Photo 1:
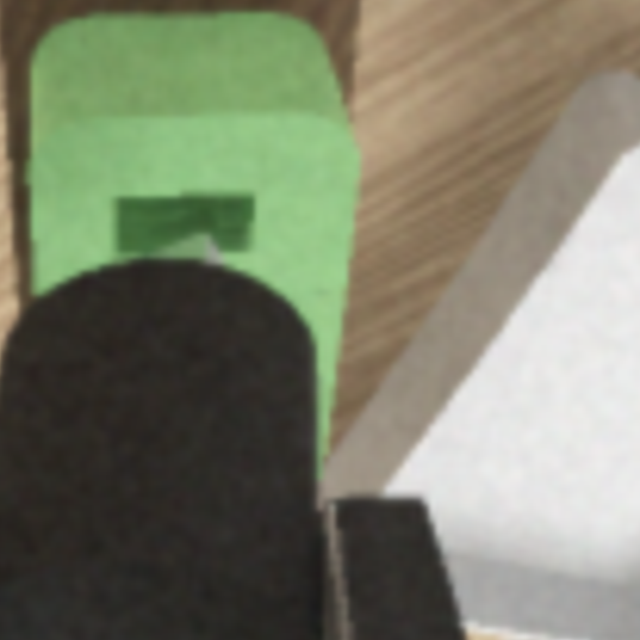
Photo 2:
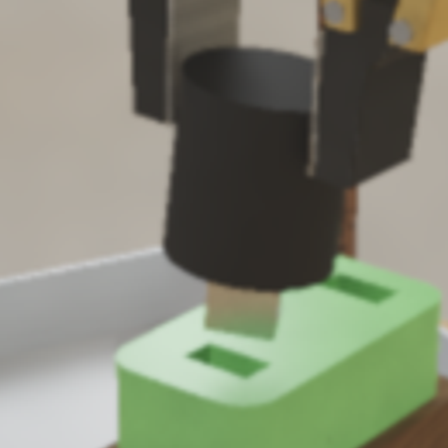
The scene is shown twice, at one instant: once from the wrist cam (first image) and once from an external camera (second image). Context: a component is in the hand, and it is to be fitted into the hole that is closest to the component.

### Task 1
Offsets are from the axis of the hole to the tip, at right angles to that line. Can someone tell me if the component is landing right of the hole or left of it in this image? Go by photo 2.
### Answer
It's landing right of it.
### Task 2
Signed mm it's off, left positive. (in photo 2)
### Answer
-3 mm
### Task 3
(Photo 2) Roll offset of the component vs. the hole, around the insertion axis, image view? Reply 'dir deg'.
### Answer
ccw 28
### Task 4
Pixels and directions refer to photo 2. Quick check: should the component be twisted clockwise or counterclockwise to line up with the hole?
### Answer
clockwise
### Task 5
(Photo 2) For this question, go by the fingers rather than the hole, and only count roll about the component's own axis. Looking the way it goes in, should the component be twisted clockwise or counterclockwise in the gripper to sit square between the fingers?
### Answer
It should be twisted clockwise in the gripper.
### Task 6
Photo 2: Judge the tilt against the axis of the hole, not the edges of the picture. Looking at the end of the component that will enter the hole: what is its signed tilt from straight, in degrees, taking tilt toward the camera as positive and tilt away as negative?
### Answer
-4°
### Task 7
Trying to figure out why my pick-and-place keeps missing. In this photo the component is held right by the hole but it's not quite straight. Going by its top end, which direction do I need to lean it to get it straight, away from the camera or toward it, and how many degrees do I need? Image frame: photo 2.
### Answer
Away from the camera, 4°
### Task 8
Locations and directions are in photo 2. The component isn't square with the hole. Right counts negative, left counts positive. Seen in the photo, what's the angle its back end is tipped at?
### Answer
-5°
